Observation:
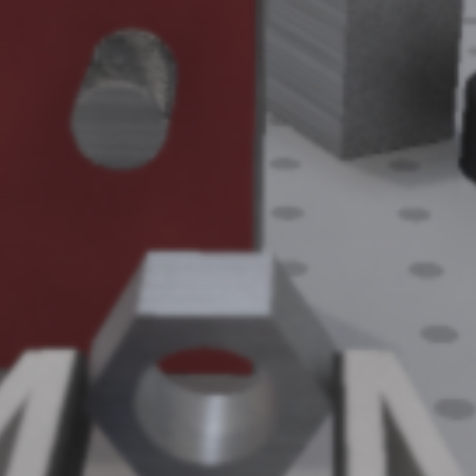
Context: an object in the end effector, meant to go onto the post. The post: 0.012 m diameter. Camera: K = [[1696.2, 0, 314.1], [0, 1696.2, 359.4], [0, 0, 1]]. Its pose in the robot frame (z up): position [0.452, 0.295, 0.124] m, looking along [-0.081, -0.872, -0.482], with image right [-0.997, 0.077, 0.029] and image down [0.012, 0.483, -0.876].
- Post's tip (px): (118, 127)
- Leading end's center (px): (214, 340)
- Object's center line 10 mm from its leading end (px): (207, 405)
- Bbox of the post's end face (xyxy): [71, 83, 164, 170]
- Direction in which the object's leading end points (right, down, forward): [0.01, -0.57, 0.82]
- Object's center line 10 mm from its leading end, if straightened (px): (208, 395)
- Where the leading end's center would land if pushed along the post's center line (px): (239, 113)

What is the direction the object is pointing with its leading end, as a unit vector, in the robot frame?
[-0.09, -0.99, 0.11]

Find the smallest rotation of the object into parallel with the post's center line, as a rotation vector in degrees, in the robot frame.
[6, 0, 1]

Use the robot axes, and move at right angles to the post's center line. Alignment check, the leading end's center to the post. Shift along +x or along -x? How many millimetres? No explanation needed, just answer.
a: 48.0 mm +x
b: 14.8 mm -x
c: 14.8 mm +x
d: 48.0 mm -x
c

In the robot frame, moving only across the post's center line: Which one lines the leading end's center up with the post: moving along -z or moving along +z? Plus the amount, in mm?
-z, 2.3 mm

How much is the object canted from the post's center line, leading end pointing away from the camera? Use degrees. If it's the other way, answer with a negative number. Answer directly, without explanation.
-6

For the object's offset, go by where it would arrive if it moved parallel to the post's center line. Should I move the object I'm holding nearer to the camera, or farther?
I should move it farther.

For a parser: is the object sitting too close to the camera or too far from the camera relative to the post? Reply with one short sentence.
It is too close to the camera.
